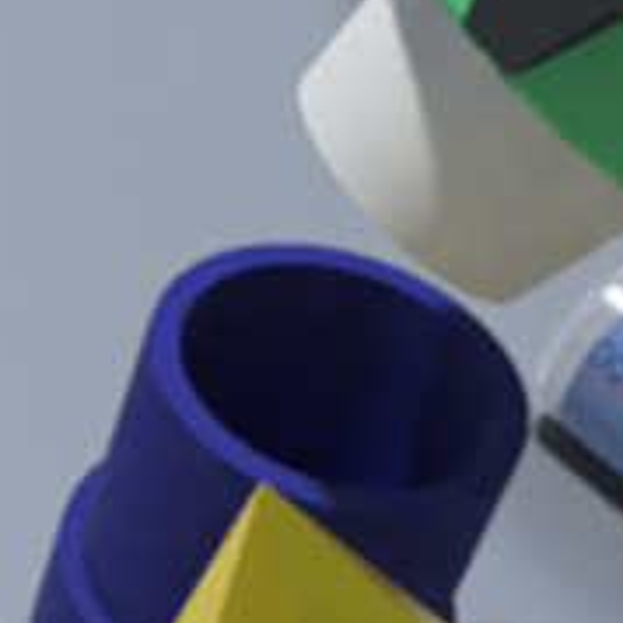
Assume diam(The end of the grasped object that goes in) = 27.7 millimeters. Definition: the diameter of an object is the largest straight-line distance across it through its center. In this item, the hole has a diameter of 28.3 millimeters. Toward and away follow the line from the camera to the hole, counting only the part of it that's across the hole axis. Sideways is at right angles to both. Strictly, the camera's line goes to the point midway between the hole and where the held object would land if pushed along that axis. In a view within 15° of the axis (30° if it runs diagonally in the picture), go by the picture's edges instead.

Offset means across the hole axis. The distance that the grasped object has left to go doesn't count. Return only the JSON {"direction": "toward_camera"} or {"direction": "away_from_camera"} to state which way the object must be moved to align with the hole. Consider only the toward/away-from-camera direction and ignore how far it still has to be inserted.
{"direction": "away_from_camera"}
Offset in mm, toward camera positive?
4 mm
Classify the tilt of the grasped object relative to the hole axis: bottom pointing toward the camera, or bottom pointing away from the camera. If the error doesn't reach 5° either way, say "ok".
toward
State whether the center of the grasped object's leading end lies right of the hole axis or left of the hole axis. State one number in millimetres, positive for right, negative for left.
0
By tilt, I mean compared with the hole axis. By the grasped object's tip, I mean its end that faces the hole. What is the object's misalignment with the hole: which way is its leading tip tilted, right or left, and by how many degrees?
Left, 25.1 degrees
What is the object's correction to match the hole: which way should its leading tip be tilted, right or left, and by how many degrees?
Right, 25.1 degrees
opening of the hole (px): (338, 372)
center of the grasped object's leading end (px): (413, 183)
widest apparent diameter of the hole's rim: 333 px
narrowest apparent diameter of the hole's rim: 210 px
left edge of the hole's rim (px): (184, 313)
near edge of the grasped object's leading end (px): (403, 251)
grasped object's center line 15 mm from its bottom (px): (555, 58)
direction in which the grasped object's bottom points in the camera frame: [-0.58, 0.61, 0.54]
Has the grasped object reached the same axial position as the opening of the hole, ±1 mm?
no
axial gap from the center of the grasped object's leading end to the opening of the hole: 25 mm
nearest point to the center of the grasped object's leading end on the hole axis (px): (426, 156)
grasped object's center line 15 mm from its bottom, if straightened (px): (473, 34)
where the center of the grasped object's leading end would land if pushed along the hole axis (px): (326, 400)
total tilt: 28.7°
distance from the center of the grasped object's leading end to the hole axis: 4 mm
